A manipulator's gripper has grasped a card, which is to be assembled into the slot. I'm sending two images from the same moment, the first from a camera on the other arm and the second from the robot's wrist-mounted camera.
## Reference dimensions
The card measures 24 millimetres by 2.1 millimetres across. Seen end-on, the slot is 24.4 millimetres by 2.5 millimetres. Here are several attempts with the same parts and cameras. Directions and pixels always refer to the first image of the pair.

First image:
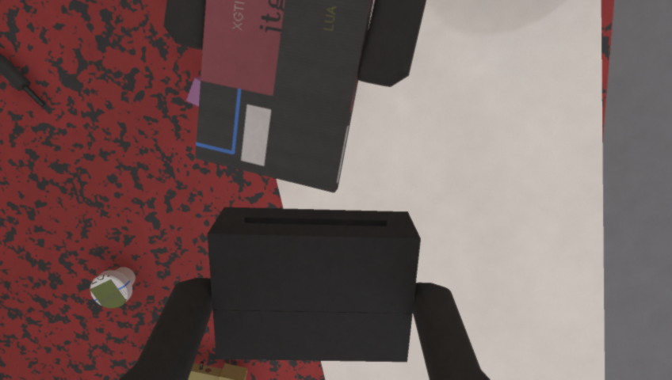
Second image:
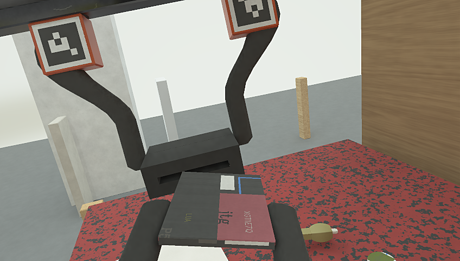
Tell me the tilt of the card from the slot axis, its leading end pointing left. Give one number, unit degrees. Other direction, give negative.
8
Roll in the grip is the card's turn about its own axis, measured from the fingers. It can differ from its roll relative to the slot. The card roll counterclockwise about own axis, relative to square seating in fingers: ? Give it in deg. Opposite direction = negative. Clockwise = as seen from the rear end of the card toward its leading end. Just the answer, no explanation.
-1
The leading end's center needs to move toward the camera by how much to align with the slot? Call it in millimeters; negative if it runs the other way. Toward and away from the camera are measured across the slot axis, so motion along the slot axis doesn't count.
0.8
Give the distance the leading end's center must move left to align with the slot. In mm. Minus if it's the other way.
-8.3
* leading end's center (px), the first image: (265, 174)
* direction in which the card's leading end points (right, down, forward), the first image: [-0.17, 0.93, 0.32]

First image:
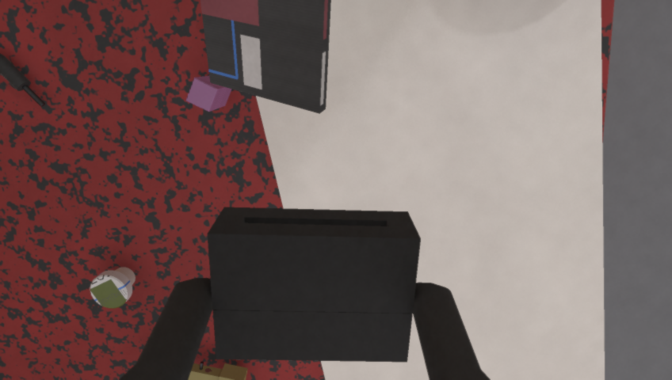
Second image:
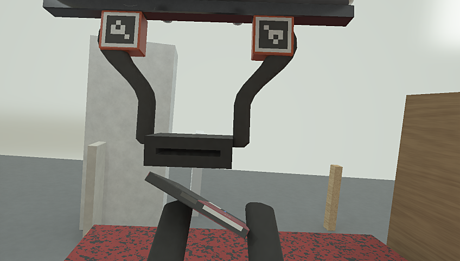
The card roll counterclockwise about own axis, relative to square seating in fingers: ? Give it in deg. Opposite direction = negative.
-28
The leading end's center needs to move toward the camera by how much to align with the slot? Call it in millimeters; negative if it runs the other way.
14.8
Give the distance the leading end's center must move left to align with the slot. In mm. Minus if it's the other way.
-8.7
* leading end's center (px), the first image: (265, 96)
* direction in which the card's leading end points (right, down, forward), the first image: [-0.06, 0.81, 0.59]
